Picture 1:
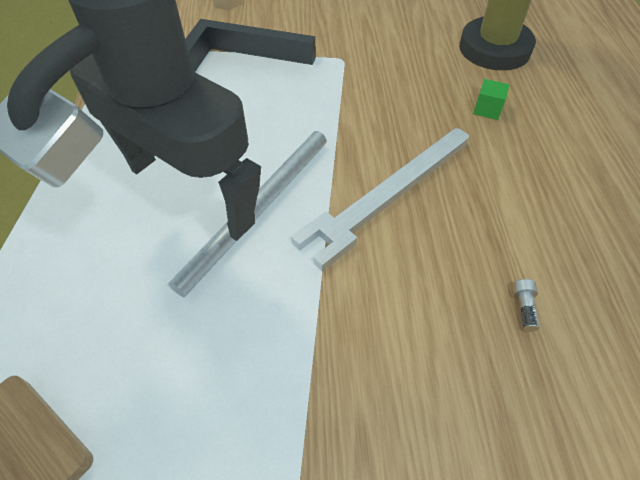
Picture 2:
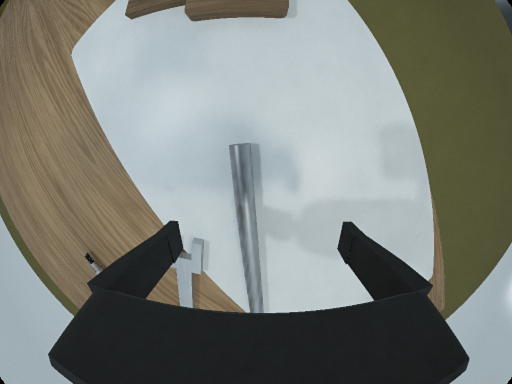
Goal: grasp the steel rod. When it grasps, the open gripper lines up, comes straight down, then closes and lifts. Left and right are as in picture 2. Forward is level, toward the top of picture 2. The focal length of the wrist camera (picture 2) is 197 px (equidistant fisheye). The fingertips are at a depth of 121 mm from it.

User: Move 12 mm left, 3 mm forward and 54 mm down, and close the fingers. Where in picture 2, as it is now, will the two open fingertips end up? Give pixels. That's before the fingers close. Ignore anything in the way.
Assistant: (189, 200) and (306, 200)

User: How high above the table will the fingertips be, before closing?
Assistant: 14 mm

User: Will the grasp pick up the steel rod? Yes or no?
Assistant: No

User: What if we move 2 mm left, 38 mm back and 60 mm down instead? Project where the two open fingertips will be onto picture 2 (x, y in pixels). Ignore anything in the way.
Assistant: (205, 235) and (310, 236)

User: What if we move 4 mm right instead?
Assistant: (187, 235) and (345, 235)

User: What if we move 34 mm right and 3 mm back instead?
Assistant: (231, 241) and (380, 235)

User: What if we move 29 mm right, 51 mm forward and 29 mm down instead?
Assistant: (226, 150) and (368, 154)

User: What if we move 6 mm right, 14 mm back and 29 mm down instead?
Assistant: (202, 231) and (331, 231)

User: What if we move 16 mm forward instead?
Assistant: (177, 213) and (344, 214)

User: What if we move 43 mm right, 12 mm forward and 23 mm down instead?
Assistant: (246, 205) and (378, 204)
